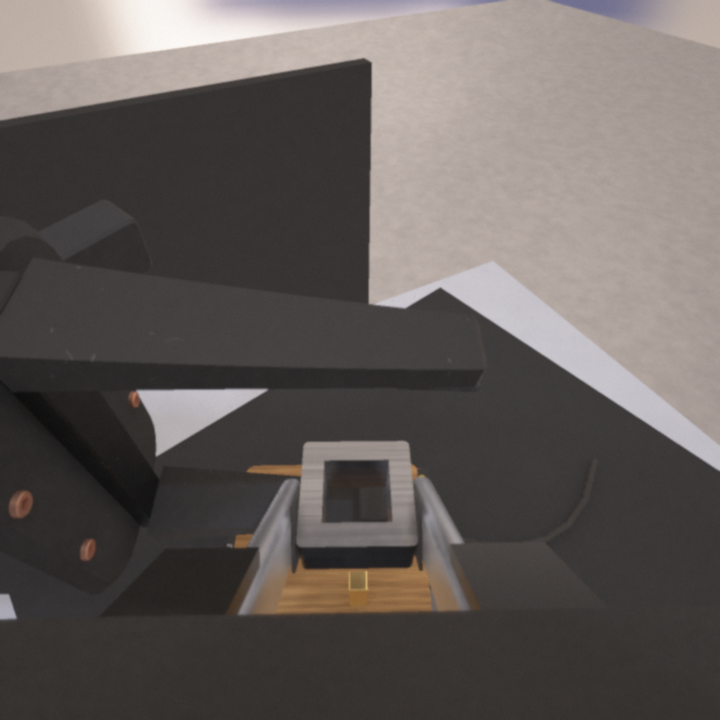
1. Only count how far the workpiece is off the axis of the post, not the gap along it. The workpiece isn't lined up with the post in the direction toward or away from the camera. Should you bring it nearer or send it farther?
Farther
